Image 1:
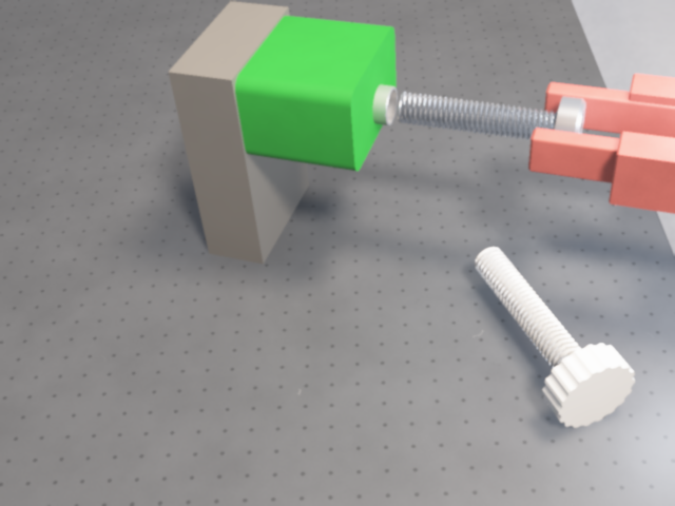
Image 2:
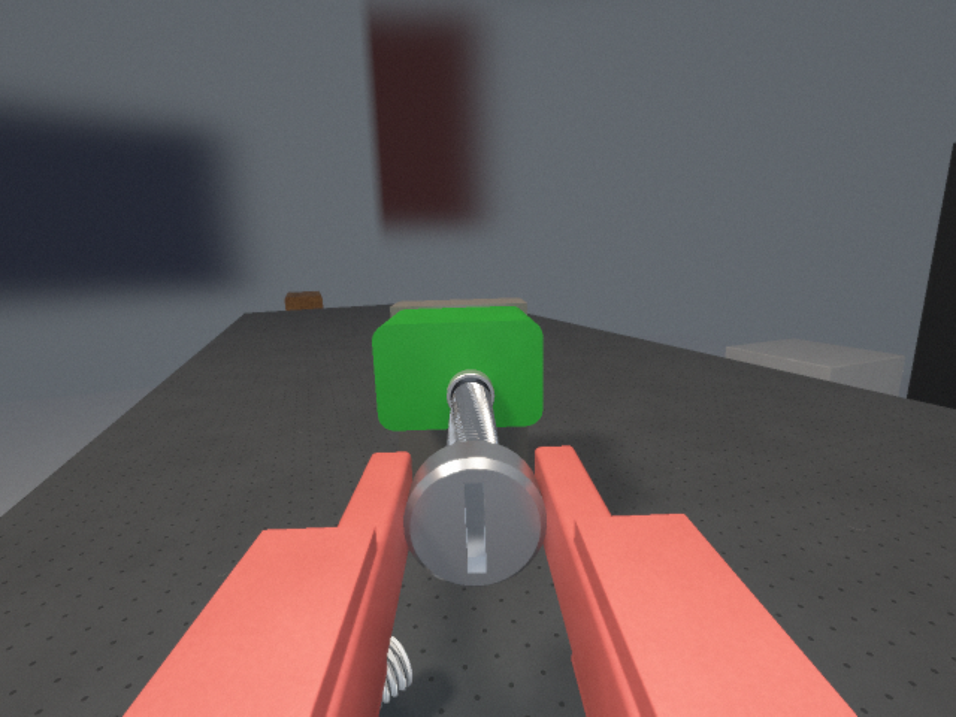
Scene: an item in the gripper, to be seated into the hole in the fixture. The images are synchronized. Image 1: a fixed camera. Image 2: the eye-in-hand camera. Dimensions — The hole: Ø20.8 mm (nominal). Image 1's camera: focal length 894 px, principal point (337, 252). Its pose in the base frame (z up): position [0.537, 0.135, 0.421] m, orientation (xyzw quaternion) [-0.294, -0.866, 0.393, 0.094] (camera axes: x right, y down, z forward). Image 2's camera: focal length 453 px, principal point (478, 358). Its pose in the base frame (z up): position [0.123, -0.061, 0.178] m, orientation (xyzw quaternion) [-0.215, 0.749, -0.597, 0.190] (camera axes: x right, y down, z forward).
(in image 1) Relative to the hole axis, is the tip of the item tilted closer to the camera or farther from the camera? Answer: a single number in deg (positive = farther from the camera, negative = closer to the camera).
0
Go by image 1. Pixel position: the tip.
(401, 107)
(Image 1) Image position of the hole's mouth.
(392, 106)
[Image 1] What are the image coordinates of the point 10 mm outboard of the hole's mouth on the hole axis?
(407, 108)
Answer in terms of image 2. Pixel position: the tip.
(471, 400)
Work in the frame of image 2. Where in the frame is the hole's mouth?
(470, 396)
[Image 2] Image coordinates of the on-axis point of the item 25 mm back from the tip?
(471, 417)
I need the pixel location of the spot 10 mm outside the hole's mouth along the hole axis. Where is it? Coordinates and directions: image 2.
(471, 403)
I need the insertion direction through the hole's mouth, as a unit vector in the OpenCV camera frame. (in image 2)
[-0.03, -0.21, 0.98]
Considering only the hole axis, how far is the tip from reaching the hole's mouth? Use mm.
6 mm
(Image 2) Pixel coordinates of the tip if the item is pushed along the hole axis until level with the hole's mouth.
(471, 396)
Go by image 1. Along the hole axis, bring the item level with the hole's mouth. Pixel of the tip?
(392, 106)
